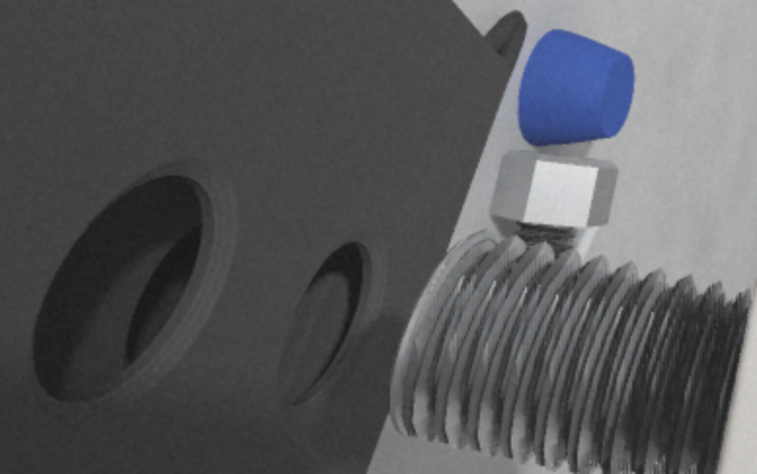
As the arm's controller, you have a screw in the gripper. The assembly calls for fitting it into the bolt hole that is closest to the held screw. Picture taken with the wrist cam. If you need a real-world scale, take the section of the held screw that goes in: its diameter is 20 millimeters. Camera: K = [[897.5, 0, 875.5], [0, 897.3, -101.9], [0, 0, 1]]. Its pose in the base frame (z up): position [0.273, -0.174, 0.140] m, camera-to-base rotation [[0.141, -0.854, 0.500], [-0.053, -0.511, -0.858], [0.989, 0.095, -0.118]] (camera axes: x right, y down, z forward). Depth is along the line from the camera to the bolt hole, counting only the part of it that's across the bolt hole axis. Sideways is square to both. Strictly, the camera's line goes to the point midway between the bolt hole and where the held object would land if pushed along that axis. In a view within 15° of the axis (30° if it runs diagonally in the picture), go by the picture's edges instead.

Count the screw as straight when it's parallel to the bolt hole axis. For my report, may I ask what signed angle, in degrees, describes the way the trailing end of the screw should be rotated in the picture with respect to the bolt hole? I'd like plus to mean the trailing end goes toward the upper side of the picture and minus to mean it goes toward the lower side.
+3°

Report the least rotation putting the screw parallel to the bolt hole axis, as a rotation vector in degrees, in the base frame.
[2, 3, 0]

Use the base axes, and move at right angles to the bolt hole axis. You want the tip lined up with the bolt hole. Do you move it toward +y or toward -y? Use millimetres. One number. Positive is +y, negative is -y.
0.6

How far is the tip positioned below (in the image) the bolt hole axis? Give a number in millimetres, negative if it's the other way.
-0.7

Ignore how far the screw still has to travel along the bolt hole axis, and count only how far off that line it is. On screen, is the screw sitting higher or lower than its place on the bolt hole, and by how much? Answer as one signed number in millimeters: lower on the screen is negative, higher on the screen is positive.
+0.7 mm

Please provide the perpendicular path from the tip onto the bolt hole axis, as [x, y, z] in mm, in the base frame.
[-0.7, 0.6, 0.1]

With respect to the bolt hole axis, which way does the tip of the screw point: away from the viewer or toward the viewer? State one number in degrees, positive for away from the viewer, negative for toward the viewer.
2

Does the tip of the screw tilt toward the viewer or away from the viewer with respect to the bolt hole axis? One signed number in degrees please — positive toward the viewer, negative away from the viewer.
-2

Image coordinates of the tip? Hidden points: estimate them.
(443, 327)

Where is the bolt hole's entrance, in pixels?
(147, 285)

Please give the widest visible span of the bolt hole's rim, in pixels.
258 px

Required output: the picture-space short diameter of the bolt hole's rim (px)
129 px

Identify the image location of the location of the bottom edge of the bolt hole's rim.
(88, 405)

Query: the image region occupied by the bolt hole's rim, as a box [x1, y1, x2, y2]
[48, 177, 226, 404]

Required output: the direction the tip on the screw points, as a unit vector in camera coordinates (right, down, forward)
[-0.98, -0.19, 0.06]

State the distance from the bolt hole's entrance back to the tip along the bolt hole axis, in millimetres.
30.3 mm

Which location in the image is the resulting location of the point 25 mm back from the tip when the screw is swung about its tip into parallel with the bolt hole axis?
(683, 366)

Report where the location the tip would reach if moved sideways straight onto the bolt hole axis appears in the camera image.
(439, 334)

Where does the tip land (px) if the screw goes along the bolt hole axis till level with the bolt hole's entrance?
(154, 279)

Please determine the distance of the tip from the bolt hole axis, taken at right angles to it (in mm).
0.9 mm
